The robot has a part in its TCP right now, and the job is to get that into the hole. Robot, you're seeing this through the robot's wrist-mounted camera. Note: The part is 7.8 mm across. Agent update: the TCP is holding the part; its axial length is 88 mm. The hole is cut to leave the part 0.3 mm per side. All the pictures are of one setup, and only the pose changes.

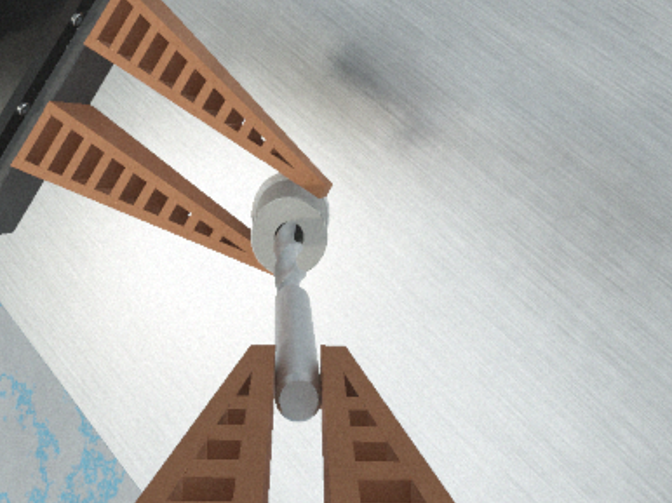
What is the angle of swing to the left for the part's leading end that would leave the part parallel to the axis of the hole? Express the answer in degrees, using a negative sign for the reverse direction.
-2
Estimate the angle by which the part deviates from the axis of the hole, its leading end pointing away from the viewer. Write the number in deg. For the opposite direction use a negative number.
-1
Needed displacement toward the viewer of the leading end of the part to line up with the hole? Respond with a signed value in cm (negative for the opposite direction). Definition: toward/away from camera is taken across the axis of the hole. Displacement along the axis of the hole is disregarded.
-0.11
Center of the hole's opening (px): [289, 237]

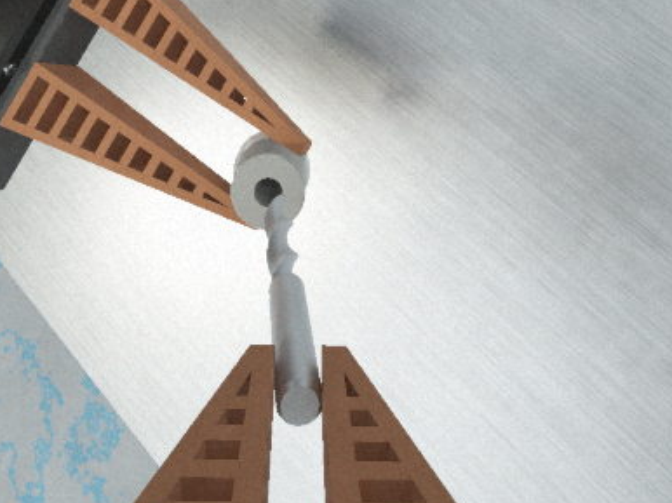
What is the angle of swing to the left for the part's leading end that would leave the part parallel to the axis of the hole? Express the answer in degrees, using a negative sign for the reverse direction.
-5
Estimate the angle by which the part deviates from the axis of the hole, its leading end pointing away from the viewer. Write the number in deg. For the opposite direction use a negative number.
-3
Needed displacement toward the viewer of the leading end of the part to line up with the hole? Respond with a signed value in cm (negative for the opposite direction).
0.18
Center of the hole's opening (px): [268, 192]

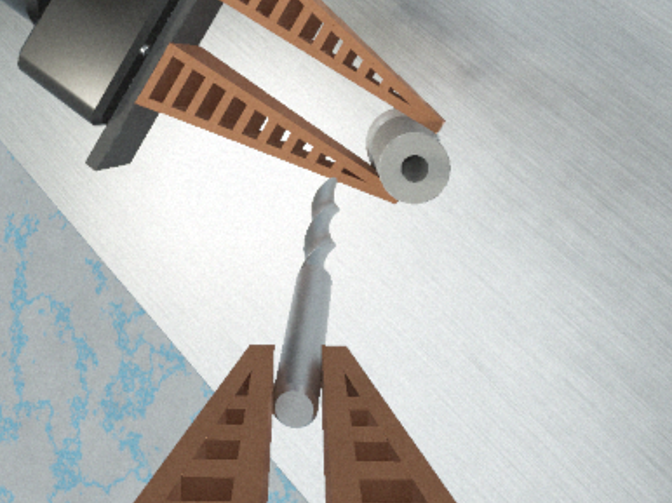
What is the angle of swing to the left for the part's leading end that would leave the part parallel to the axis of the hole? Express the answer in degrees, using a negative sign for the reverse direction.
7
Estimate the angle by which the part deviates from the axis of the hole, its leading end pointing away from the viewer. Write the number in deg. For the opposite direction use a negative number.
-3
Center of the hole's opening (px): [414, 168]
